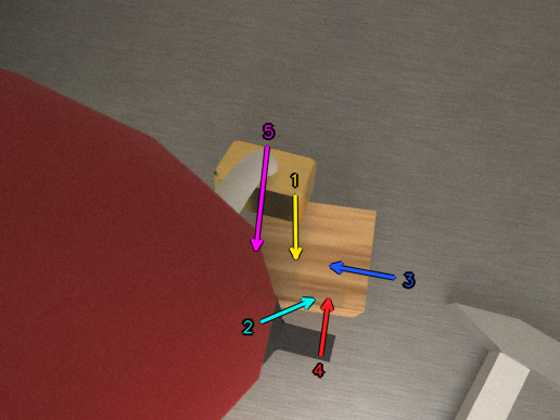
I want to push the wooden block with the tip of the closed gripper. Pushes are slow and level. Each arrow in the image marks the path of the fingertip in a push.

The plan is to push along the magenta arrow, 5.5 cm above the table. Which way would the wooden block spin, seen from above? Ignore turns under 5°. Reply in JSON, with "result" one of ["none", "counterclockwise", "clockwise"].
{"result": "counterclockwise"}
